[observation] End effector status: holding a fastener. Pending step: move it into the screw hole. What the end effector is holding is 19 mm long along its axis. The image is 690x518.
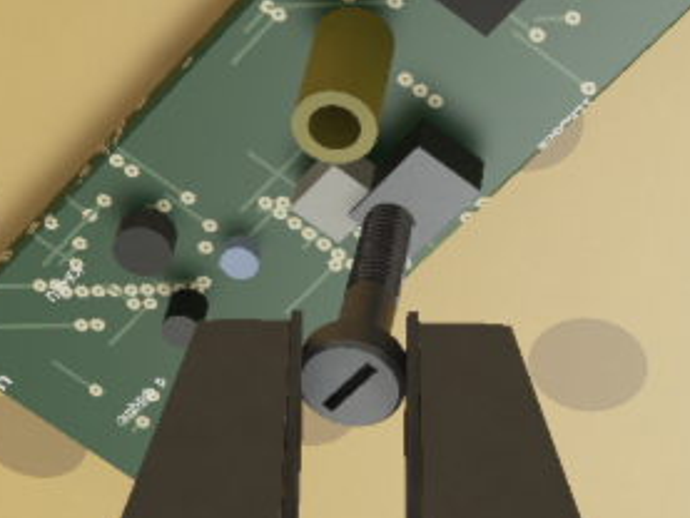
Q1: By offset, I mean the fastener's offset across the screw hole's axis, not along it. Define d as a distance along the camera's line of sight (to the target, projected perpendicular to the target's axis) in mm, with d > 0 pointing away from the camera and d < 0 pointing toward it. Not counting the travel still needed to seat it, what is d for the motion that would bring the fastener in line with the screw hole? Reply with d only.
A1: -1.2
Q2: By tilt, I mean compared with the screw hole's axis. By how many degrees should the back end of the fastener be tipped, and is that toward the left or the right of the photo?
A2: 2°, toward the right.
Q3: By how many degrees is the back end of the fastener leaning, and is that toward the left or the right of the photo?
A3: 2°, toward the left.
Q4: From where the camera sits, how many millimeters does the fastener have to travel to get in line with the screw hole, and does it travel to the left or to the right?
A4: 5.7 mm, to the left
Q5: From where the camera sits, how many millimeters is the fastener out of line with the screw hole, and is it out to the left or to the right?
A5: 5.7 mm, to the right
